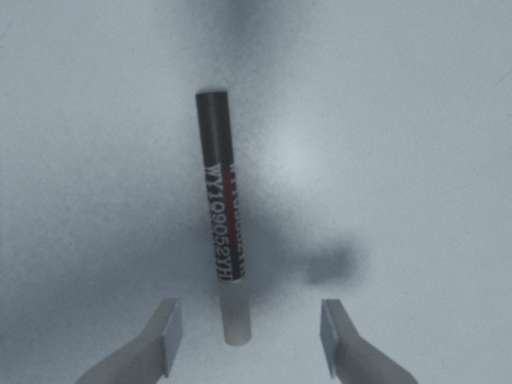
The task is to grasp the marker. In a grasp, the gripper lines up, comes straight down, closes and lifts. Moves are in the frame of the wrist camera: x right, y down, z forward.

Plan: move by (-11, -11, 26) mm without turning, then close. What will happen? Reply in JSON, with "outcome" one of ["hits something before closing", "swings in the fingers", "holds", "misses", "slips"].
{"outcome": "slips"}

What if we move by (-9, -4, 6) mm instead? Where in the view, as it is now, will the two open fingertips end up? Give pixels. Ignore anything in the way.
(166, 304) and (299, 304)

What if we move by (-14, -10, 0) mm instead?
(153, 295) and (291, 295)

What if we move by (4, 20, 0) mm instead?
(189, 358) and (328, 359)

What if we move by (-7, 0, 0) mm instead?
(167, 316) and (305, 317)

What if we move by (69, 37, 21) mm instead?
(319, 370) and (440, 371)
